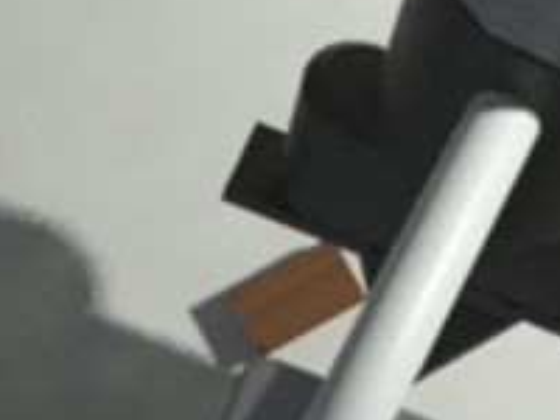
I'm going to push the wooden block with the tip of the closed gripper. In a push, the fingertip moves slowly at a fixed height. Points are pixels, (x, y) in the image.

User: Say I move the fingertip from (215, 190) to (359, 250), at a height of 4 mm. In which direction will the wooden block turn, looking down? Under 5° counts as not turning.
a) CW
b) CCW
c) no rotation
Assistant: a
